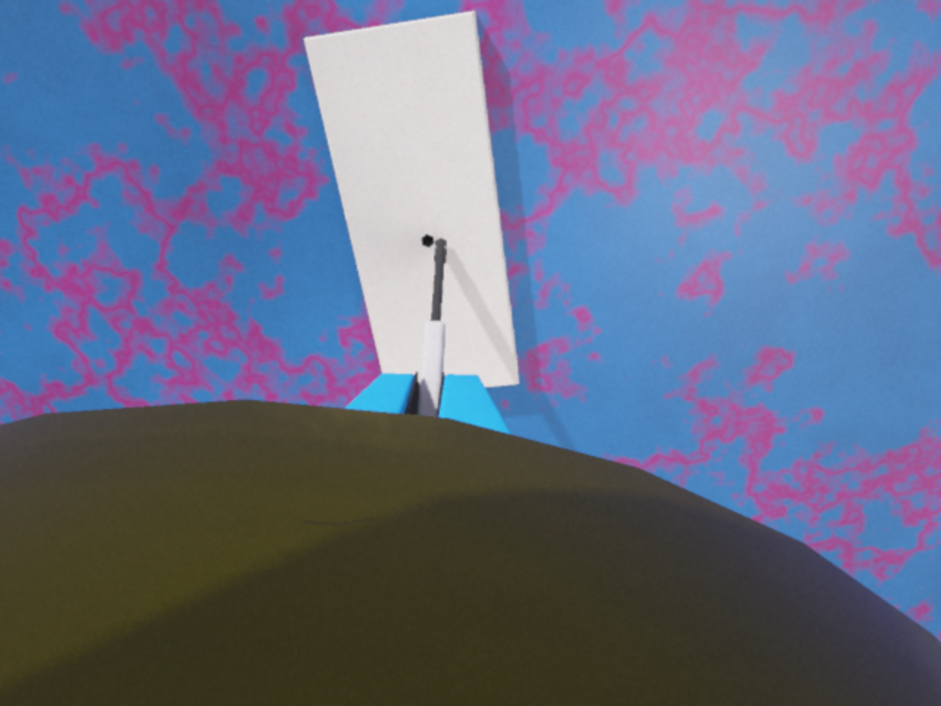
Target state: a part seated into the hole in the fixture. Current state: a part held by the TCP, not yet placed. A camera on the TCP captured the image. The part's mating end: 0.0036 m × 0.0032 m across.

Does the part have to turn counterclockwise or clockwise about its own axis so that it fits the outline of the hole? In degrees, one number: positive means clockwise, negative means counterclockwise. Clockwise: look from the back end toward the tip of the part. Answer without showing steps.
-9
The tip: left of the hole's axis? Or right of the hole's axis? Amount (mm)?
Right, 4 mm
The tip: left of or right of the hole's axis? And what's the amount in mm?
Right, 4 mm
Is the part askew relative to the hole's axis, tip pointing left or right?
Left
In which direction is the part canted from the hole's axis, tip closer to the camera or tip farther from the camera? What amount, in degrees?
Closer, 14 degrees
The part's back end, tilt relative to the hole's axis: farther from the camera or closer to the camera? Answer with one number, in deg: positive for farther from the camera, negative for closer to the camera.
14
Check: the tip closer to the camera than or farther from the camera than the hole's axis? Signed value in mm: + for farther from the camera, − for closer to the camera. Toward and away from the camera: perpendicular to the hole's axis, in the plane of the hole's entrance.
-1
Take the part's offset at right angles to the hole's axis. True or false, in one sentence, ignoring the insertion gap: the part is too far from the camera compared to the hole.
False, it is not too far from the camera.
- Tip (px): (441, 242)
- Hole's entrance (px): (427, 240)
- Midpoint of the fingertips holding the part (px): (430, 409)
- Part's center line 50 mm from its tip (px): (432, 373)
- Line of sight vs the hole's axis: 19 degrees
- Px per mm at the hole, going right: 3.7
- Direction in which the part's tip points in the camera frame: [0.00, -0.69, 0.73]
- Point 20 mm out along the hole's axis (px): (419, 266)
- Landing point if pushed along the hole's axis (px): (441, 241)
